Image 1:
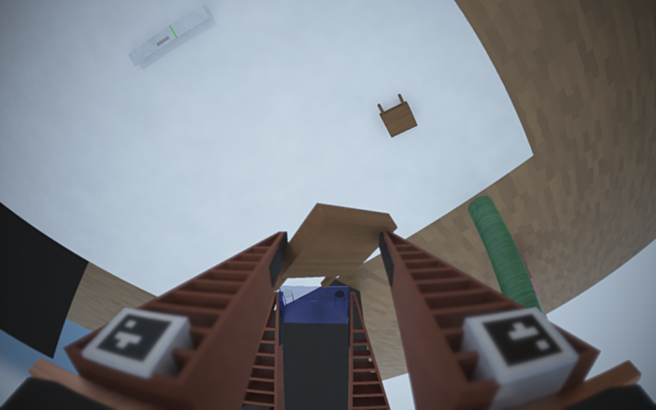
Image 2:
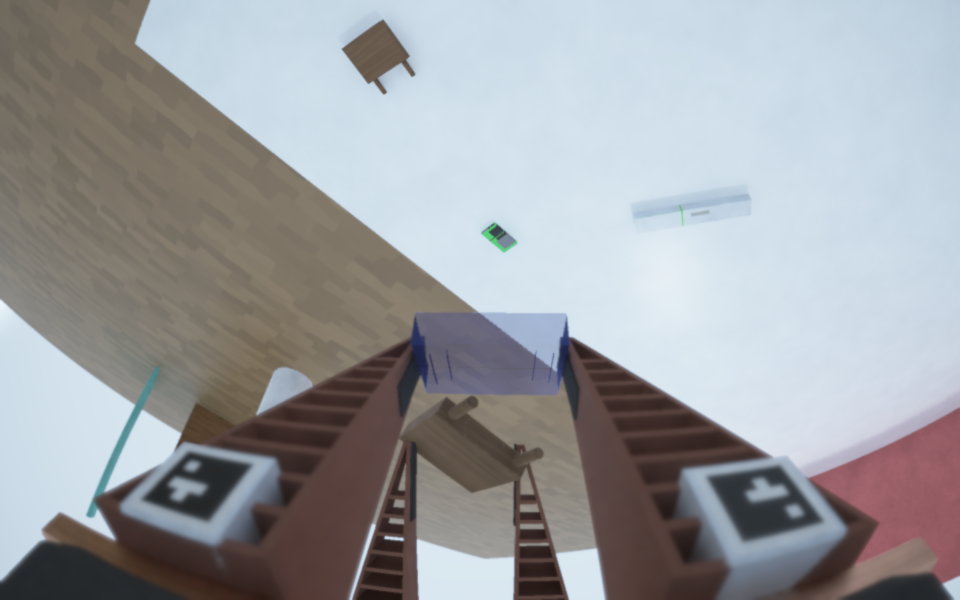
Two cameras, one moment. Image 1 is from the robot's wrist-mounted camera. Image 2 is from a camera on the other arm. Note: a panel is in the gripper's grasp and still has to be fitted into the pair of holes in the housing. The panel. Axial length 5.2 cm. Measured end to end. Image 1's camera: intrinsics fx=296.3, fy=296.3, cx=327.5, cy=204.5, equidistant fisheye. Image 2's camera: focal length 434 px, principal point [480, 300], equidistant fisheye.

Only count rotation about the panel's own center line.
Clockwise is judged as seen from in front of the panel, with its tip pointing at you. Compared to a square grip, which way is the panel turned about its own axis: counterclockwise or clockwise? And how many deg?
27° clockwise
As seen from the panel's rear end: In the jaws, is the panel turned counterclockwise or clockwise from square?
Counterclockwise
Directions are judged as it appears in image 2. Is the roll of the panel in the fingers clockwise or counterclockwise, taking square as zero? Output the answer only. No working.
Clockwise
